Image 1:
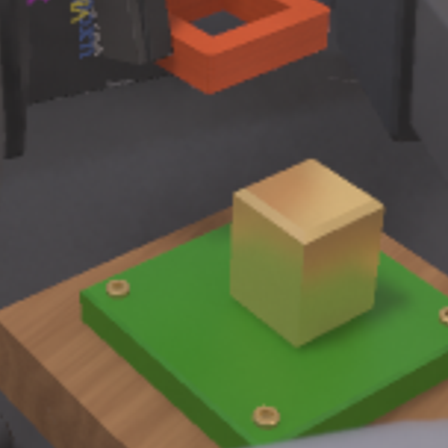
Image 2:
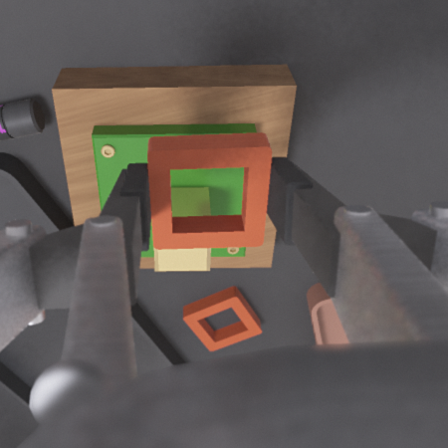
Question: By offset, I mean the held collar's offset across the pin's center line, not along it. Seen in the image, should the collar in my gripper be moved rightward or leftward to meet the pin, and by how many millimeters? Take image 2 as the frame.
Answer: Leftward, 8 mm
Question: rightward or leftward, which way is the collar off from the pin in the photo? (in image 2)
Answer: rightward
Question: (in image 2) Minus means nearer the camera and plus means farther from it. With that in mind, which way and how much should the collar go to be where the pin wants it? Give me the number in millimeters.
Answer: +35 mm
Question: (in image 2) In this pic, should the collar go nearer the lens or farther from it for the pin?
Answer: Farther
